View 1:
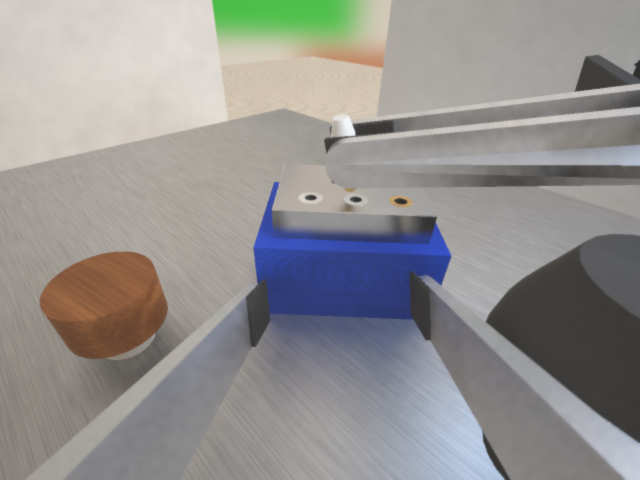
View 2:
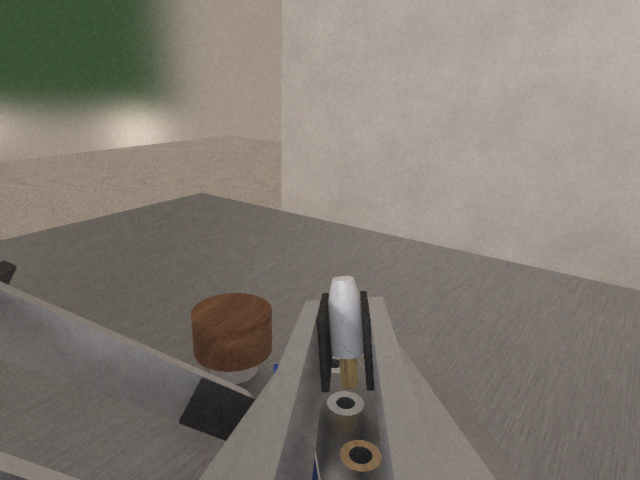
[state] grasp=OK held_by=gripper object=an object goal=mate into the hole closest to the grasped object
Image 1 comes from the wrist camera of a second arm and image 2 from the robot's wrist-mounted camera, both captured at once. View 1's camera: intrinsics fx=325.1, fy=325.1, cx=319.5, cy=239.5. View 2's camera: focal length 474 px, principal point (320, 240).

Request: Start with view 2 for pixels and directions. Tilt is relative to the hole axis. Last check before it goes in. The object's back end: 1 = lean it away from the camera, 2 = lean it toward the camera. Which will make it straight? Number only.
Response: 2

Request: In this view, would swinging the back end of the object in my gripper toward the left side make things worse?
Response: Yes

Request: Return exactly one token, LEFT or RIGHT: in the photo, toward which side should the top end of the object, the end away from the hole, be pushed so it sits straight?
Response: RIGHT

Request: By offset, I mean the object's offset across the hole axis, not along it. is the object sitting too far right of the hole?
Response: yes

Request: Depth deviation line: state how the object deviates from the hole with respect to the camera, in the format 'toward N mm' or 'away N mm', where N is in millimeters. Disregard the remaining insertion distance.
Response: away 3.0 mm

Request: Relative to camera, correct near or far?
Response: Near

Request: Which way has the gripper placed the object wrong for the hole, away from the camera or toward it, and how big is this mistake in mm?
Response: Away from the camera, 3.0 mm.
